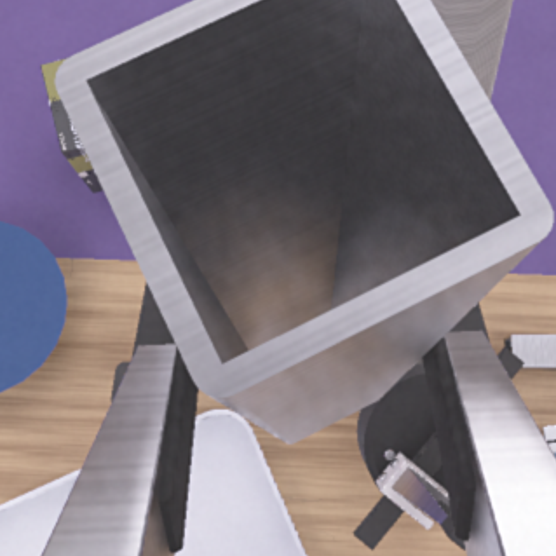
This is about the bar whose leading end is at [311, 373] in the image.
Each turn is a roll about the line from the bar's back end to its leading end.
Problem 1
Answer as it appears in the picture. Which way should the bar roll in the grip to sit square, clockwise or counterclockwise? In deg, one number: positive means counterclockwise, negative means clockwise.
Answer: -24
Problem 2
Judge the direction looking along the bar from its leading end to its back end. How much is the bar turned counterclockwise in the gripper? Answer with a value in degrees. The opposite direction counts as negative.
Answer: -24
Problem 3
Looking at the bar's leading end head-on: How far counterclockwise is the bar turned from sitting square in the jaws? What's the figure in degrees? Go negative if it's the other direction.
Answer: -24
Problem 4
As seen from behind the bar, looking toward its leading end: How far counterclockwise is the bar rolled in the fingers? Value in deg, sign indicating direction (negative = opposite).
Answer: 24
